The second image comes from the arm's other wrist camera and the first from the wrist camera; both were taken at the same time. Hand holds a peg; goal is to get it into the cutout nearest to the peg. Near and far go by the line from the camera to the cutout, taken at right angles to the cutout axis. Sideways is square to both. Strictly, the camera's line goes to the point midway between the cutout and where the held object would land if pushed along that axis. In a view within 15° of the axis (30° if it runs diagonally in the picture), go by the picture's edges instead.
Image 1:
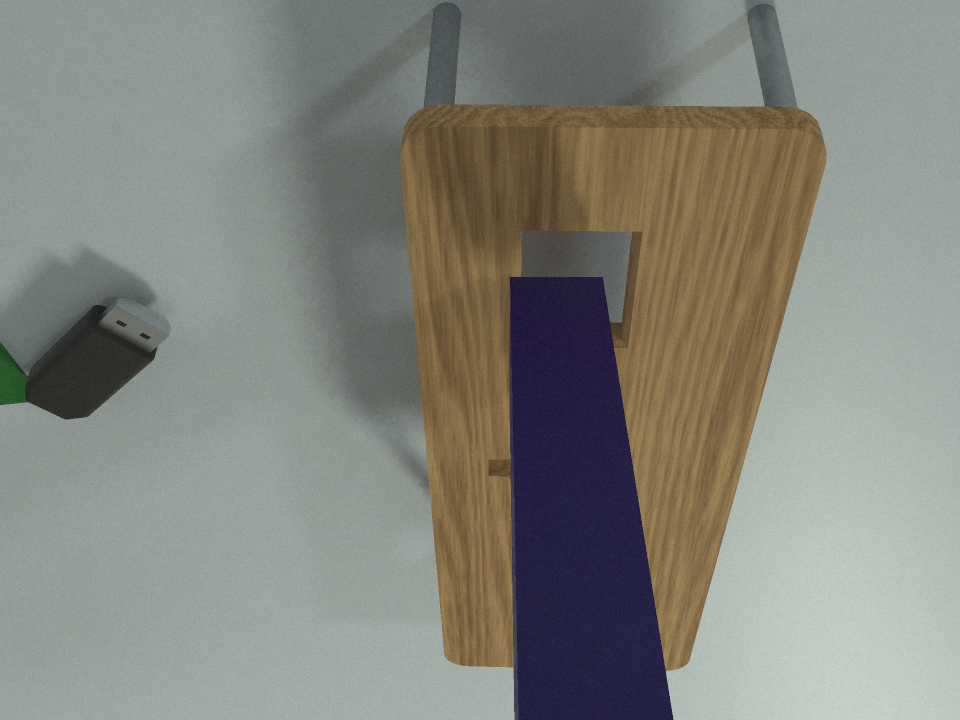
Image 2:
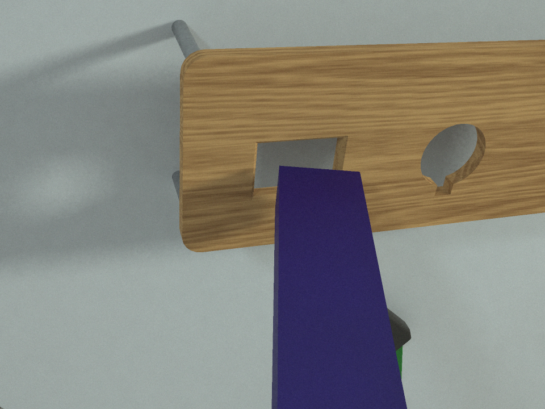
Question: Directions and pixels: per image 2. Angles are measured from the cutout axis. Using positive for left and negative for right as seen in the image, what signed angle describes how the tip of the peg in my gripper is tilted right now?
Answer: -14°
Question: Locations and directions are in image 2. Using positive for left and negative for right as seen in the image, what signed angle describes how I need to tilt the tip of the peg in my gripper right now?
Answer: 14°
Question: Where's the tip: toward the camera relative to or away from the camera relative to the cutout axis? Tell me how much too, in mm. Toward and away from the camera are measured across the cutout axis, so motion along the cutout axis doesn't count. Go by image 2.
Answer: Away, 5 mm
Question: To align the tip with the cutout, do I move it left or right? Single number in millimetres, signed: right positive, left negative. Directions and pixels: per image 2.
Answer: -1
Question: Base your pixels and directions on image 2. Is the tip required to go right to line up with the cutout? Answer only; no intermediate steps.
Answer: No
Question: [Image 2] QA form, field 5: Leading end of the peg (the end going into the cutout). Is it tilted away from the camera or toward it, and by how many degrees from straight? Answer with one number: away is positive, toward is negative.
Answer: 11°
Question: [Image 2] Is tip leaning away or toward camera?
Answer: away
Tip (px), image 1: [554, 338]
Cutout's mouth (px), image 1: [574, 292]
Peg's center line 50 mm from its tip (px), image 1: [569, 527]
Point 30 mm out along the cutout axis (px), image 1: [578, 428]
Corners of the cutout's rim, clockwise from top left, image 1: [521, 234], [636, 235], [622, 344], [520, 342]
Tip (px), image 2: [316, 190]
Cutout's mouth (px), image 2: [299, 168]
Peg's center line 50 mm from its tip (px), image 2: [325, 298]
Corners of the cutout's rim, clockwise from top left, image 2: [258, 144], [344, 138], [336, 190], [254, 198]
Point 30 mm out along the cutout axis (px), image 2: [333, 224]
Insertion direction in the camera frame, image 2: [-0.28, -0.56, 0.78]
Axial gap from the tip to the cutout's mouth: 8 mm
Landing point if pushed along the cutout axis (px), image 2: [308, 177]
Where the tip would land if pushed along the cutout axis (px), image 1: [554, 305]
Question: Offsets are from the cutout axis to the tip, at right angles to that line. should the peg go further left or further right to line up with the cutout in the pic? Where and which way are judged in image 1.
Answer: further right
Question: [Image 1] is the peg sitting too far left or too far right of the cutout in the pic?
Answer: too far left
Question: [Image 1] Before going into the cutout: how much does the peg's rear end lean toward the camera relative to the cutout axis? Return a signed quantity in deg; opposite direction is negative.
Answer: 17
